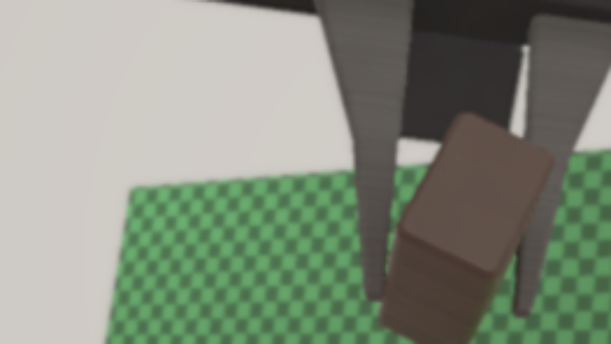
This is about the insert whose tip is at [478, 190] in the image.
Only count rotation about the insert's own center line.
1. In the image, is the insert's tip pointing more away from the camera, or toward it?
toward
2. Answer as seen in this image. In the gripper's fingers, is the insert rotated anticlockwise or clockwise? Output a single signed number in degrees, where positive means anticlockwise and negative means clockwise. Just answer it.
-21
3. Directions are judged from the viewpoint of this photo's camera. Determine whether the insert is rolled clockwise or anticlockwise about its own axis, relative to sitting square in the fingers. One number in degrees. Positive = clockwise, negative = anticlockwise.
21
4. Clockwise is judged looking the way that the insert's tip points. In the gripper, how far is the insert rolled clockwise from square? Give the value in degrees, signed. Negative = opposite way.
-21
